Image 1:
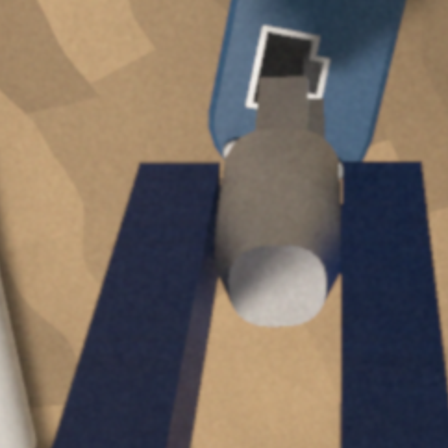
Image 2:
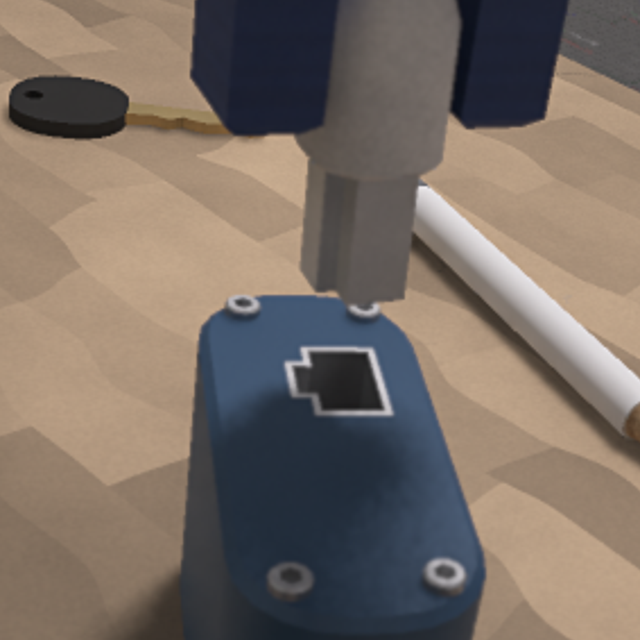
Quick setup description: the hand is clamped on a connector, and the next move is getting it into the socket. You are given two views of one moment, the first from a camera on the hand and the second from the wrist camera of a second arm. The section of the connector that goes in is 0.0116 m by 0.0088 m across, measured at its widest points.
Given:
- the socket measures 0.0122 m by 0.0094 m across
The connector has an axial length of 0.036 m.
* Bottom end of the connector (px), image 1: [284, 114]
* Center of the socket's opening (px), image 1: [282, 71]
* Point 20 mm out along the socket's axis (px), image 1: [275, 142]
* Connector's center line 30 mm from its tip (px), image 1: [278, 252]
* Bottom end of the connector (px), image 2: [355, 277]
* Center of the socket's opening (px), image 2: [345, 380]
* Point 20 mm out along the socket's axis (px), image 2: [367, 224]
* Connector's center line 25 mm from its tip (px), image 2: [377, 58]
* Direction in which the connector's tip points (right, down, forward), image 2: [-0.14, 0.84, 0.52]
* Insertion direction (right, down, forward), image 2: [-0.17, 0.84, 0.52]
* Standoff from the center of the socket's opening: 14 mm
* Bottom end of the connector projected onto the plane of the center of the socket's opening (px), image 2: [340, 385]
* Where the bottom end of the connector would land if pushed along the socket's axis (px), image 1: [289, 66]
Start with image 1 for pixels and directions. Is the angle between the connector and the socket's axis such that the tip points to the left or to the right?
Left
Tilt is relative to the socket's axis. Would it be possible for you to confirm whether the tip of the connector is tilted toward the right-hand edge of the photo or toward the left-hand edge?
It is tilted toward the left-hand edge.
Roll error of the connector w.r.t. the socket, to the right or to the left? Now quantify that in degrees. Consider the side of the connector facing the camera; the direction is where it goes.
Left, 12.3°
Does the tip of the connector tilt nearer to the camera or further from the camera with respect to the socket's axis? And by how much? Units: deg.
Nearer, 0.7°
